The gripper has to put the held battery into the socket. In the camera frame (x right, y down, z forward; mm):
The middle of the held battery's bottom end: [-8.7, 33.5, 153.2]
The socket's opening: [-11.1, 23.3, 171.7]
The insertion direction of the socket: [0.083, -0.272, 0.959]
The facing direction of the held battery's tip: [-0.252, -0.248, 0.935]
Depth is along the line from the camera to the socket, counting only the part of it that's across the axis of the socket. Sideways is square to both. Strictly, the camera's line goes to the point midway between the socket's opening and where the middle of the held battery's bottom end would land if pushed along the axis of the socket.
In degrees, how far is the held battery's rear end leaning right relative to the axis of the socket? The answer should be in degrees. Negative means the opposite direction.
18
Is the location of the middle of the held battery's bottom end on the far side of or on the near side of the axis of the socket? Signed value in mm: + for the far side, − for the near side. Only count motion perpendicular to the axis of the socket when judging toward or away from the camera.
3
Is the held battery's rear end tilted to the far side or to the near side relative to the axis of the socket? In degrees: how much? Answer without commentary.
Near side, 7°
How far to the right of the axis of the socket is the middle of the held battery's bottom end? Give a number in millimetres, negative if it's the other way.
5
